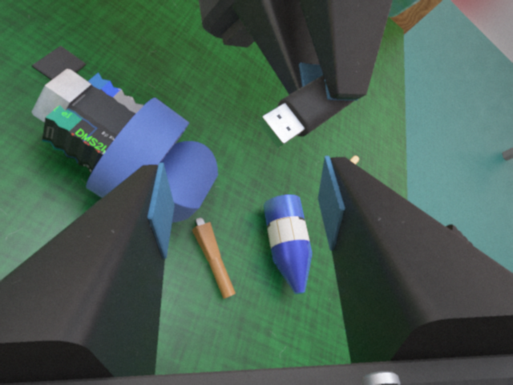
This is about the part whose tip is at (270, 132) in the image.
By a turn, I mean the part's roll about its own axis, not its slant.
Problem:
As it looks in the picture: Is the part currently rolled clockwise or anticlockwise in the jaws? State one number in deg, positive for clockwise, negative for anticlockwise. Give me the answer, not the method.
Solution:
-16
